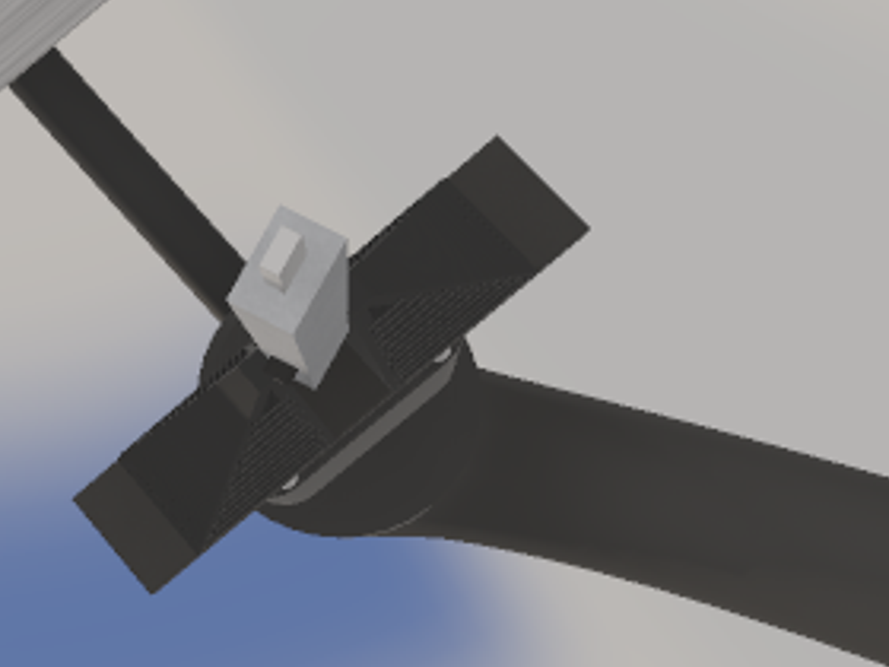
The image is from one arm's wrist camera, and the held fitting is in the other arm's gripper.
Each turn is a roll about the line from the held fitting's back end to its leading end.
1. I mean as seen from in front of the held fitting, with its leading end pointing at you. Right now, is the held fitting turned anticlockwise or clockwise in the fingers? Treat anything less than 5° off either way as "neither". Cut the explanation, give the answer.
Anticlockwise
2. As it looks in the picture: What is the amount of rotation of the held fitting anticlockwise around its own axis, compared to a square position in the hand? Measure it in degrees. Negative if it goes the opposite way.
20.4
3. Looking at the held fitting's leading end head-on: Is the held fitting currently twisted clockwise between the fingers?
No
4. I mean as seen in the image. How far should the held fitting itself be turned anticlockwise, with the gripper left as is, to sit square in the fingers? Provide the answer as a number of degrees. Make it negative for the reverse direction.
-20.4
